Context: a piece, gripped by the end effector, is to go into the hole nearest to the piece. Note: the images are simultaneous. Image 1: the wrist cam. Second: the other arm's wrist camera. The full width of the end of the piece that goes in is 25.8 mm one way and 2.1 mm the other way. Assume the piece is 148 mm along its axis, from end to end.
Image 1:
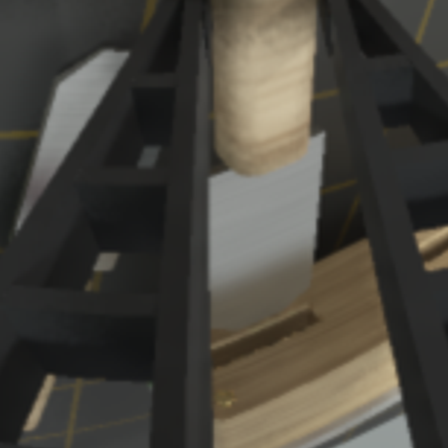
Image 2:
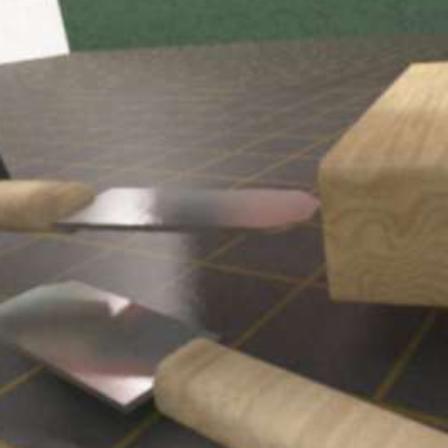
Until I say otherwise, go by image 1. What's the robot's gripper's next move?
It's lined up and straight, so guide it straight in.
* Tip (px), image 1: (259, 319)
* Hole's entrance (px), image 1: (264, 335)
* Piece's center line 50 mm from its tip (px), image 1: (260, 206)
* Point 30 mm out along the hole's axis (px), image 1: (264, 279)
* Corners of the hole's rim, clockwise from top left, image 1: (205, 350), (308, 305), (320, 319), (216, 365)
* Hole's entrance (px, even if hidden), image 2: (350, 207)
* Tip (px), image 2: (315, 211)
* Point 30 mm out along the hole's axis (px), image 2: (236, 206)
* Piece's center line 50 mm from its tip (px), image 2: (137, 208)
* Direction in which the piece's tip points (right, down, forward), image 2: [0.96, 0.01, -0.27]
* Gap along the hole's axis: 9 mm
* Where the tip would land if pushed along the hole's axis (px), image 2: (350, 212)
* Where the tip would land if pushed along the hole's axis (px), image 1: (259, 334)

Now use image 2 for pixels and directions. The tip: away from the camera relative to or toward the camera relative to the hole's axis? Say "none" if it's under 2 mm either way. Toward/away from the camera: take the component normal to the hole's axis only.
none
